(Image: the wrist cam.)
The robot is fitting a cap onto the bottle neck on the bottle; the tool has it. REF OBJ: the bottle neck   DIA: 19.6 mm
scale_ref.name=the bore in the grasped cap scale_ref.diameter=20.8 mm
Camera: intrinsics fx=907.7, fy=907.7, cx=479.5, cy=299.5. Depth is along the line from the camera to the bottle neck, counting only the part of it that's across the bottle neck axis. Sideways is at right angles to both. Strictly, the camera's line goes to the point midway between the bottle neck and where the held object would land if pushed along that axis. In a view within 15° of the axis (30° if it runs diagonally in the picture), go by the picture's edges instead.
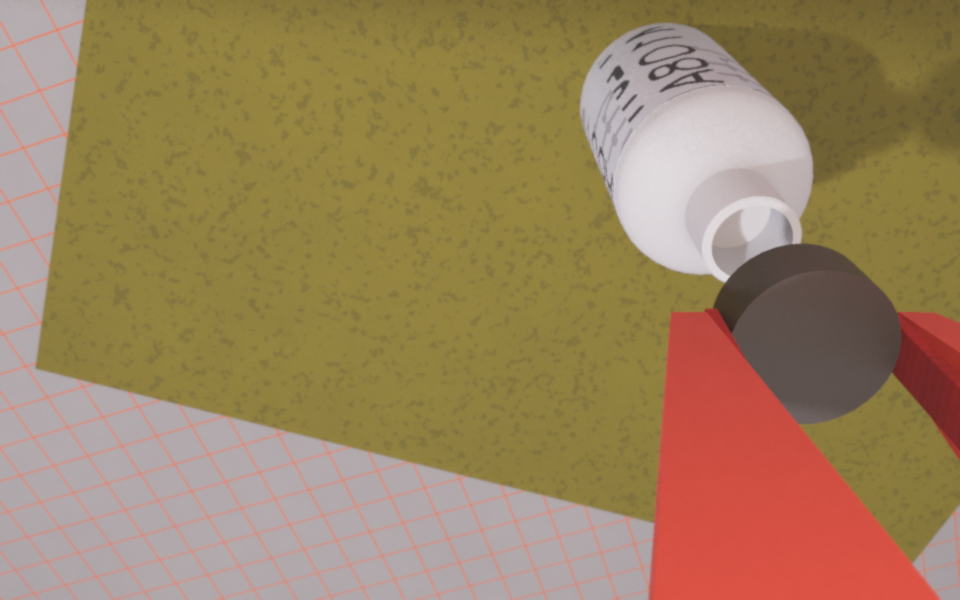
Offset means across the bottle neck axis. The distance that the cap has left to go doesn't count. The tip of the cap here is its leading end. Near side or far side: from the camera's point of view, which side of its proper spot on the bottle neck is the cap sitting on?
Near side
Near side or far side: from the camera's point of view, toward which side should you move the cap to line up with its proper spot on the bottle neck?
Far side
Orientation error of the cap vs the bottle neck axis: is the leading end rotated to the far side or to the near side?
far side
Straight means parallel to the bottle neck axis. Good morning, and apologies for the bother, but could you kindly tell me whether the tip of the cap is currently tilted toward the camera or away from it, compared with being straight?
Away
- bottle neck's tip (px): [752, 243]
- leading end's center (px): [790, 317]
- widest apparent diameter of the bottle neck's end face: 103 px
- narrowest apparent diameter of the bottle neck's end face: 85 px
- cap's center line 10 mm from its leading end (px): [811, 346]
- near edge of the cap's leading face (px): [750, 257]
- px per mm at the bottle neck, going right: 5.3
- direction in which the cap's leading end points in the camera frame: [0.00, -0.40, 0.92]
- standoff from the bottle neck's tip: 38 mm
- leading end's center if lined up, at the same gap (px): [822, 348]
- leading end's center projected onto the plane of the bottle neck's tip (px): [724, 216]
